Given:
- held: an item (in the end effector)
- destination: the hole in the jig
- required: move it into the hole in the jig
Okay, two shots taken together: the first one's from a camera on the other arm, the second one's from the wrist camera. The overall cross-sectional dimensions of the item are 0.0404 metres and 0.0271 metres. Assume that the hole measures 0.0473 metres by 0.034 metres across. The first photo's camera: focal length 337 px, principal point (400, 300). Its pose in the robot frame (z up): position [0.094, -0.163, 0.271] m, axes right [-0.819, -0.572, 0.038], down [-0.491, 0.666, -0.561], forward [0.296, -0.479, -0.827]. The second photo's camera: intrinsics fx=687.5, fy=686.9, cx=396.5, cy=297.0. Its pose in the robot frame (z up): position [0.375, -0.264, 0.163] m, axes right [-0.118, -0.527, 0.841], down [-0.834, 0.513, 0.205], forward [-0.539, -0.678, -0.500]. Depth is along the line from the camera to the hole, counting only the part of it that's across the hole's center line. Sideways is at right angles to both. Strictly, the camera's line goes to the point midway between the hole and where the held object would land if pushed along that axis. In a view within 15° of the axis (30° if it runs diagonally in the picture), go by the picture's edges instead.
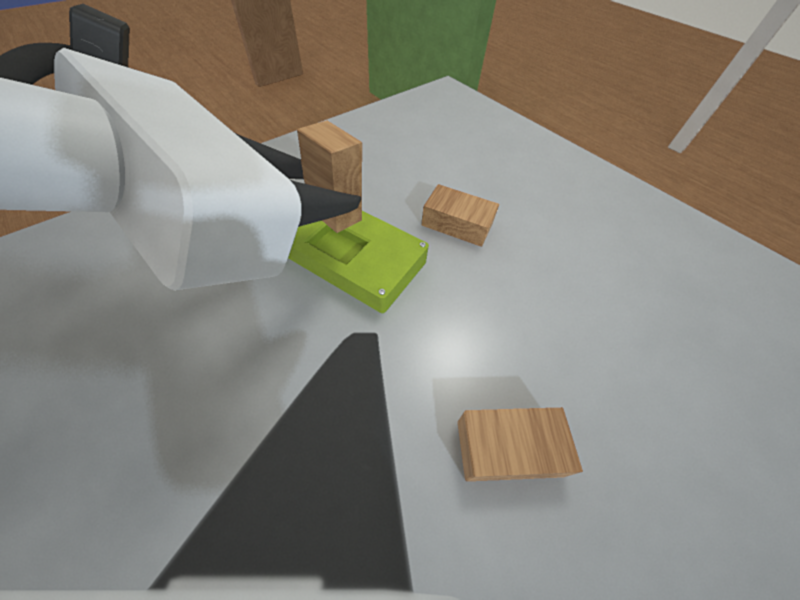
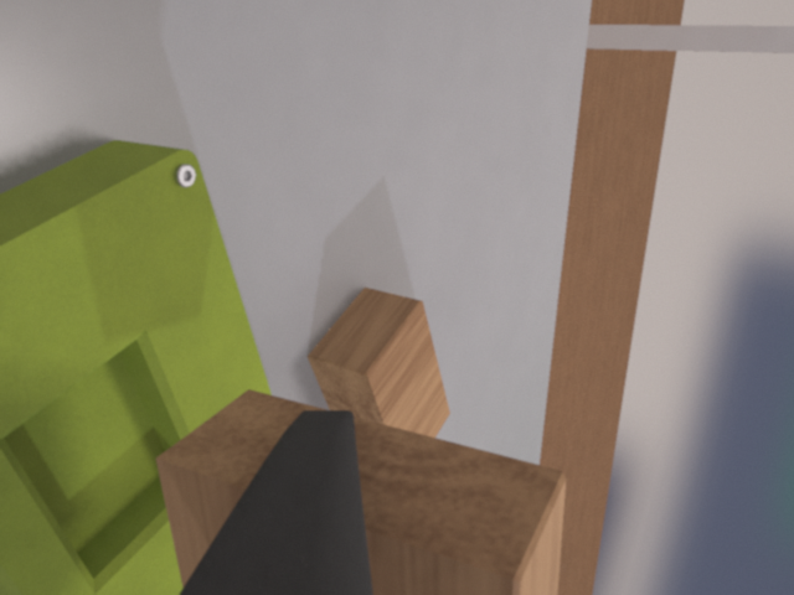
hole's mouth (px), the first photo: (337, 240)
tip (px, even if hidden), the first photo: (334, 215)
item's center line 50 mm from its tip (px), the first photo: (331, 161)
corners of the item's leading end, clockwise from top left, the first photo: (309, 210), (333, 199), (360, 221), (337, 232)
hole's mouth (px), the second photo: (120, 463)
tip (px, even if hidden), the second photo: (216, 500)
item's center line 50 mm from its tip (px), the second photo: (430, 577)
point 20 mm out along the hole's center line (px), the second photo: (179, 493)
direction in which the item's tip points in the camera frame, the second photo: [-0.89, -0.15, 0.43]
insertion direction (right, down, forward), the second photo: [-0.84, -0.20, 0.50]
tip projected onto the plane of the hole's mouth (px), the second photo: (127, 456)
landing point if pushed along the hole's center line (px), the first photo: (338, 239)
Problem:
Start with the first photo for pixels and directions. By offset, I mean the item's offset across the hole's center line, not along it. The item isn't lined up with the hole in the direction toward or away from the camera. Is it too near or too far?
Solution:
Too far
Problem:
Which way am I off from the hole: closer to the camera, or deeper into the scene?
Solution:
Deeper into the scene.
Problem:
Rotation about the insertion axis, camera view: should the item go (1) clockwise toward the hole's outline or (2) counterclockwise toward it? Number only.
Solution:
2
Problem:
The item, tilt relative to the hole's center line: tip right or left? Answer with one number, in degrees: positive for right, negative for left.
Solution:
-4
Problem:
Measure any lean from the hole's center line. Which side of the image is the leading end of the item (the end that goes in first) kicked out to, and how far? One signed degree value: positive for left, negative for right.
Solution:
4°
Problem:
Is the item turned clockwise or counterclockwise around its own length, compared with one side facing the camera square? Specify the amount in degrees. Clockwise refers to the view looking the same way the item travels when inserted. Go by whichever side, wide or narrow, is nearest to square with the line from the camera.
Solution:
counterclockwise, 35 degrees
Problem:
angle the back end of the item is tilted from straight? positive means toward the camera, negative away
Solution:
-4°
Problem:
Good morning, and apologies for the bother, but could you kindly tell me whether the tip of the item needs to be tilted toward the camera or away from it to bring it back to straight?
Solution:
Away
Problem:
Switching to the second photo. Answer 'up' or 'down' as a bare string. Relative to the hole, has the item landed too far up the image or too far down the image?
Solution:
up
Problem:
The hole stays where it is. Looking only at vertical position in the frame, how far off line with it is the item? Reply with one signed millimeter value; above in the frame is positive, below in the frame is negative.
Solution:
+2.0 mm
